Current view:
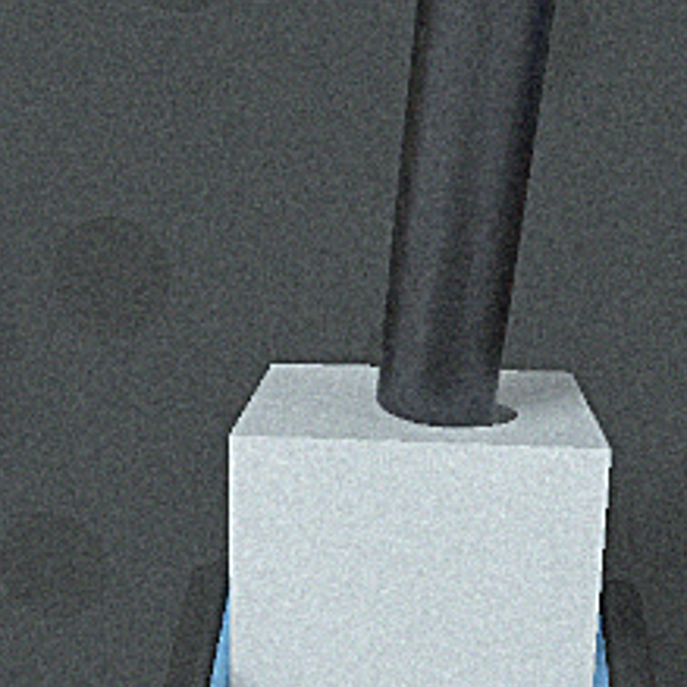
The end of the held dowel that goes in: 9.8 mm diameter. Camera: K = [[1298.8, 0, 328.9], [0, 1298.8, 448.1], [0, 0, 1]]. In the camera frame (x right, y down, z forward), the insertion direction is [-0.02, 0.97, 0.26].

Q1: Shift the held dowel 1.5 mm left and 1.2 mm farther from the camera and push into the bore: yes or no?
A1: No. That move goes the wrong way. Swing the held dowel's back end 4.6 degrees left and 10.5 degrees farther from the camera, pivoting on its tip. Shift the held dowel 1.5 mm right and 1.2 mm farther from the camera. Then slide it straight in.
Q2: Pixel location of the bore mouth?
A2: (453,412)
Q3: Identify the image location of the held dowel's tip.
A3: (435,401)
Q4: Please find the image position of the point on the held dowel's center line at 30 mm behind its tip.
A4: (483,18)
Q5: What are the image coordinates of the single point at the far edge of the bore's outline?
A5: (453,398)
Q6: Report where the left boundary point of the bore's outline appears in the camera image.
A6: (389,409)
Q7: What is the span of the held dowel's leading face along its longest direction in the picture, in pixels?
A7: 120 px
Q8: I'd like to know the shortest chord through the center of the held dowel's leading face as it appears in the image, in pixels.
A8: 47 px
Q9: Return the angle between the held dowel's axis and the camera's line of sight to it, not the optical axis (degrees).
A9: 66.6 degrees
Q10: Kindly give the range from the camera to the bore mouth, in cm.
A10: 10.8 cm
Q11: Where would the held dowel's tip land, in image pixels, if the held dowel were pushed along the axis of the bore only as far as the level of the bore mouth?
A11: (434,414)
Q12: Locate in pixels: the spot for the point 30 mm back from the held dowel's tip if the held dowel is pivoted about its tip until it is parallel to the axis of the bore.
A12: (450,14)
